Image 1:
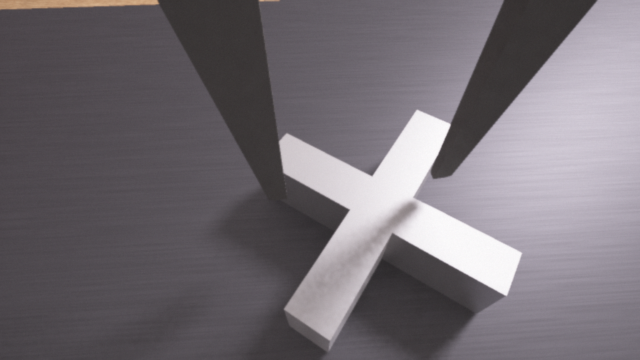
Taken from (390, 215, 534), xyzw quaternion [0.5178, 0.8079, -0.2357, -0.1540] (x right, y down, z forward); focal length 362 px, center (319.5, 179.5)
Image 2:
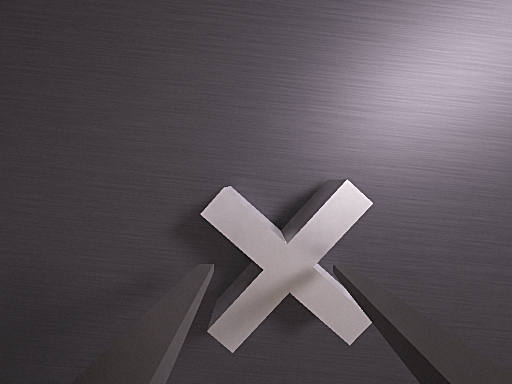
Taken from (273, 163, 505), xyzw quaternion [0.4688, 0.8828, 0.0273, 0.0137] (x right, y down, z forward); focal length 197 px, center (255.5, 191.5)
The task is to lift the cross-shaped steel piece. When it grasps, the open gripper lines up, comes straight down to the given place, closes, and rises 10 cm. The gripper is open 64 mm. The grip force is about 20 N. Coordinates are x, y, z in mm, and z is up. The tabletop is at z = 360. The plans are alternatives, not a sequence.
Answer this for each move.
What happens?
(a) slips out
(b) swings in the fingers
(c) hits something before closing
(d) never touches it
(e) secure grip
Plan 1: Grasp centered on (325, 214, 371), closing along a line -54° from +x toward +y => c
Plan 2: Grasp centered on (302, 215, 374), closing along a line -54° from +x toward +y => e
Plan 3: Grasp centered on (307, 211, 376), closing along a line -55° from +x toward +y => e
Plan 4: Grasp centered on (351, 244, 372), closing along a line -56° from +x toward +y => d
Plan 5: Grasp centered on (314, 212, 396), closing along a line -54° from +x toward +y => d
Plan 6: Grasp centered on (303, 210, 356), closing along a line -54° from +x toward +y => c
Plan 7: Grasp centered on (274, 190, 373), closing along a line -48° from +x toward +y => c
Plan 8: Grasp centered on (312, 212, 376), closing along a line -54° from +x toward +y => e
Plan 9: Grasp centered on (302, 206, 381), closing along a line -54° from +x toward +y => e
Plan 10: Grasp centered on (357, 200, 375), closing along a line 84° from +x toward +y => b
